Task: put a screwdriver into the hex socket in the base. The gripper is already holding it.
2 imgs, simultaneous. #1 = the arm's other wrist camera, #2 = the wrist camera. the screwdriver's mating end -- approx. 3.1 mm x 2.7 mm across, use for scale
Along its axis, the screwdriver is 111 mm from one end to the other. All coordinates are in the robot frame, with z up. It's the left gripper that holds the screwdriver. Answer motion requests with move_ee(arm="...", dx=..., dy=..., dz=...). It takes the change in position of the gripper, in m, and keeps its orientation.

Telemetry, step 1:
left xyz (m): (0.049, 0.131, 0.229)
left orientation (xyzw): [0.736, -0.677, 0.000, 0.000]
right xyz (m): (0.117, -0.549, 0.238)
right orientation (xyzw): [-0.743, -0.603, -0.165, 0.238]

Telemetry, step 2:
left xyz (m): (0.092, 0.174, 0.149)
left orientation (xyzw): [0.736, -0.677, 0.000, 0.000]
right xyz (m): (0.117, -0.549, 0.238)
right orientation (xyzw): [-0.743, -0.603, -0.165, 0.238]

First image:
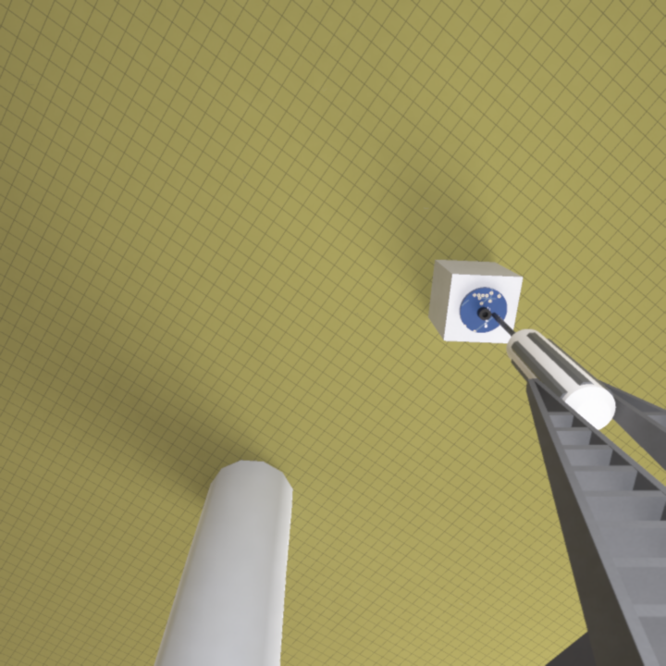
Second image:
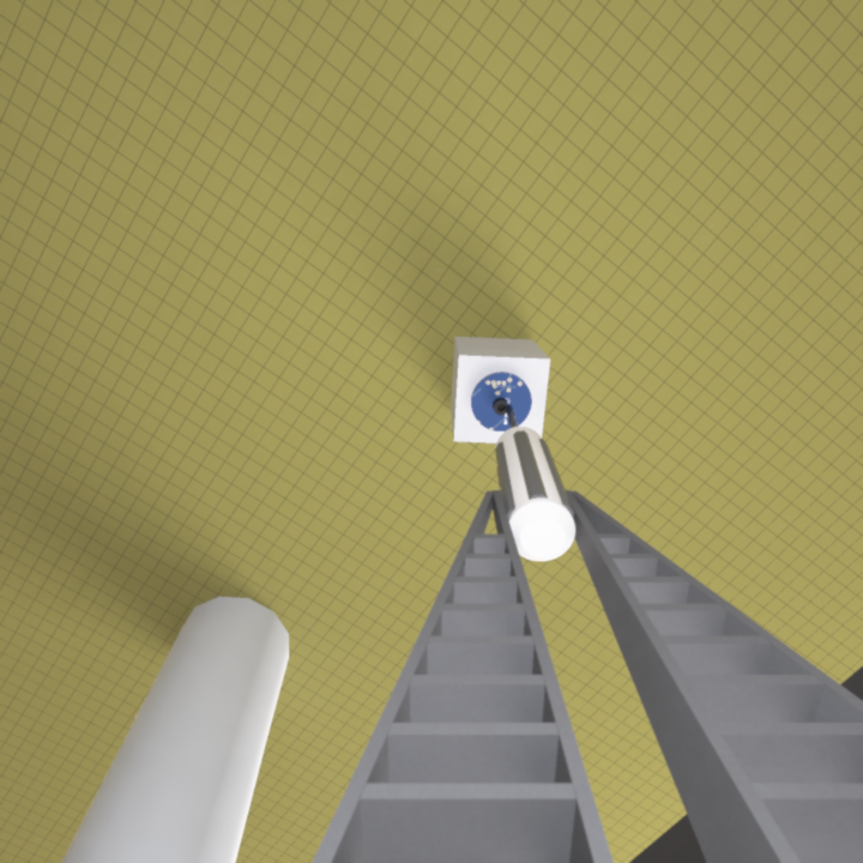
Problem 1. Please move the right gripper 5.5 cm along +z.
move_ee(arm="right", dx=0.000, dy=0.000, dz=0.055)
